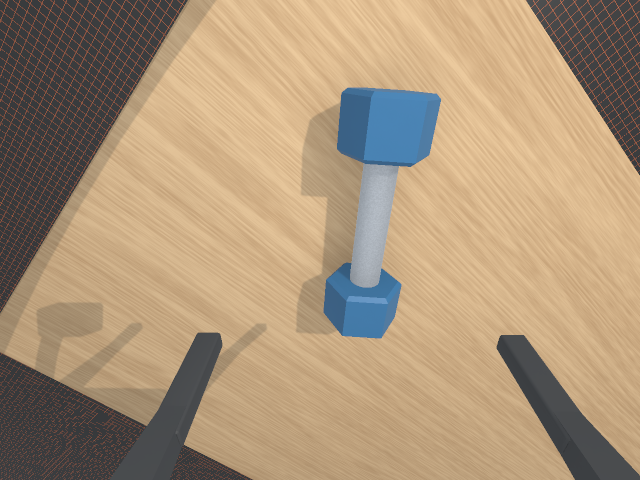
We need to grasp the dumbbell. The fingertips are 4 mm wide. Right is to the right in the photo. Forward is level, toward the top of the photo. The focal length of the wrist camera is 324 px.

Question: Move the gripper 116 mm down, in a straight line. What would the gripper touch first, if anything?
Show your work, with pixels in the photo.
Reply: Path of the gripper's tip: (357, 340) to (345, 216)
Height above the table: 159 mm to 43 mm
Nothing is in the way.
Answer: Nothing
